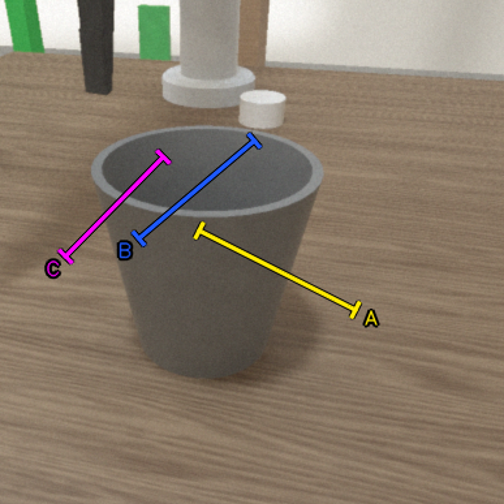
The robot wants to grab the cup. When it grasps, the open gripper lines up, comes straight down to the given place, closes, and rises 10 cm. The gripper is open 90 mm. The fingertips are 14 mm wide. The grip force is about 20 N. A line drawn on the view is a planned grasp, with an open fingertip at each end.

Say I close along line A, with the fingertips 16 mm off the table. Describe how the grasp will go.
It slips out as the fingers close.
